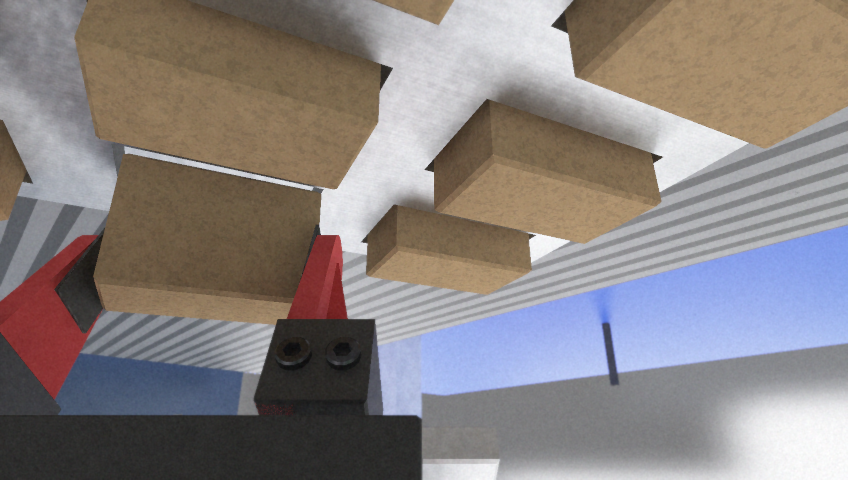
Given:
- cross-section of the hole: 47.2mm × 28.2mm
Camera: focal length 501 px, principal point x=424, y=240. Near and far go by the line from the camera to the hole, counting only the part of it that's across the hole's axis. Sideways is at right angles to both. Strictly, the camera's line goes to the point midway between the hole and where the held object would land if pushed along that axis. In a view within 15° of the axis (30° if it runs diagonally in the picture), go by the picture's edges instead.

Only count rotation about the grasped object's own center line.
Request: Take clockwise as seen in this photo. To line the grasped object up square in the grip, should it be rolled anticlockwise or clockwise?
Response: Anticlockwise

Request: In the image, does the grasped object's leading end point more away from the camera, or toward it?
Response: Away

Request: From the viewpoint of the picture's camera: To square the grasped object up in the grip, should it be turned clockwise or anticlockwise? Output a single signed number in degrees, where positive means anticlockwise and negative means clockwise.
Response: 27

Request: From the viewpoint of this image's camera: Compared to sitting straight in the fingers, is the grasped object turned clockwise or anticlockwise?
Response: Clockwise

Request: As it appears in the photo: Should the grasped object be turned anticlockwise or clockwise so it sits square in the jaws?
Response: Anticlockwise
